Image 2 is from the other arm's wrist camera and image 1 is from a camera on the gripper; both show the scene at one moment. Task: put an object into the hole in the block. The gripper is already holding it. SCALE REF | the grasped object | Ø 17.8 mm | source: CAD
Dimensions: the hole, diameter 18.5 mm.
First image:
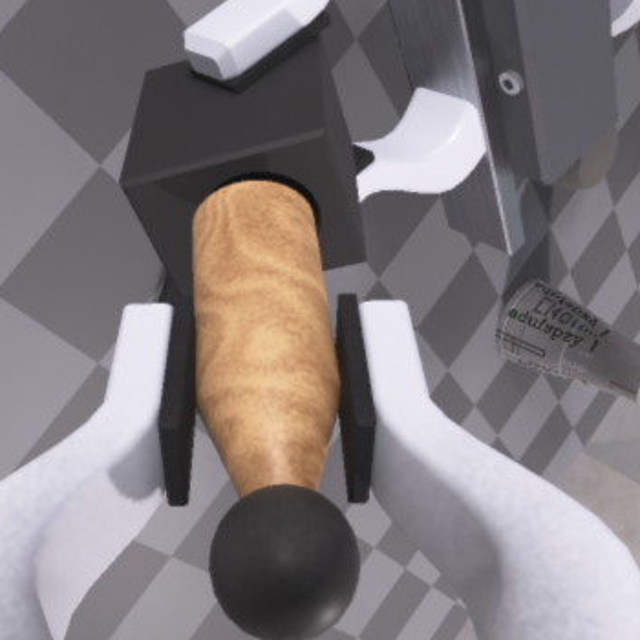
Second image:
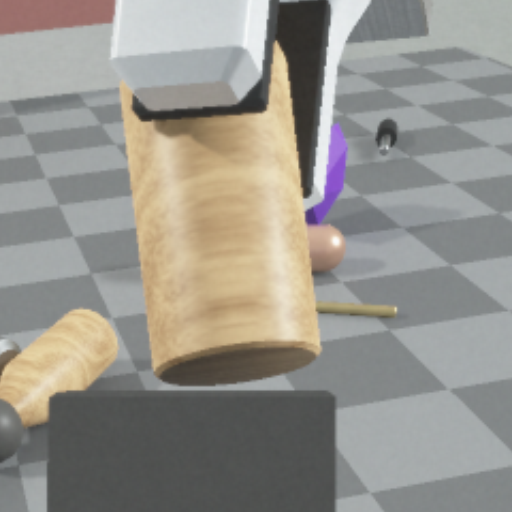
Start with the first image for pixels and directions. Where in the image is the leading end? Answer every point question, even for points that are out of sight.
(253, 224)
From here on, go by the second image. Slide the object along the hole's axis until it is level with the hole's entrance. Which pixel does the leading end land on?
(236, 419)
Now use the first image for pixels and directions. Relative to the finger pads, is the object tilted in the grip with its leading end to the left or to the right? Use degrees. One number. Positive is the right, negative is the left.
-3.8
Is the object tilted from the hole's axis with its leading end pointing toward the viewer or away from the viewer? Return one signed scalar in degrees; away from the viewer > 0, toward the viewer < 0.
-6.0
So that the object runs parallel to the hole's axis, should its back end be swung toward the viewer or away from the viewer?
Toward
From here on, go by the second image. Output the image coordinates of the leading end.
(237, 367)
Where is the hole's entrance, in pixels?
(199, 419)
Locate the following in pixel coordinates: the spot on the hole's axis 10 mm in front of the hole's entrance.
(200, 326)
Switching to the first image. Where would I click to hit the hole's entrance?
(261, 220)
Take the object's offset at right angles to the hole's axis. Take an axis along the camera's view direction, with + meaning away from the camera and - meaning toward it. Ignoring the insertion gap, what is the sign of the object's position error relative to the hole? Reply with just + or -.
-
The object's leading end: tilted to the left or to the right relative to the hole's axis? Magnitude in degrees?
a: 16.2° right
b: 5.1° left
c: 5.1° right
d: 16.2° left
b
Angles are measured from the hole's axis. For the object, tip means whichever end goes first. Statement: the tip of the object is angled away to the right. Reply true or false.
false
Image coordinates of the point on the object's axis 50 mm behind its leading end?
(283, 555)
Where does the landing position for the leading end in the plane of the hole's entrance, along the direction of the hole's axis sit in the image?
(254, 201)
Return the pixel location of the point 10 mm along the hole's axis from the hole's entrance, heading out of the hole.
(260, 263)
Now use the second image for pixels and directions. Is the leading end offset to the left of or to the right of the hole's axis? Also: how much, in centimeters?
Right, 0.39 cm
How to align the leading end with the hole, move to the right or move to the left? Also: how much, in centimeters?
Left, 0.39 cm
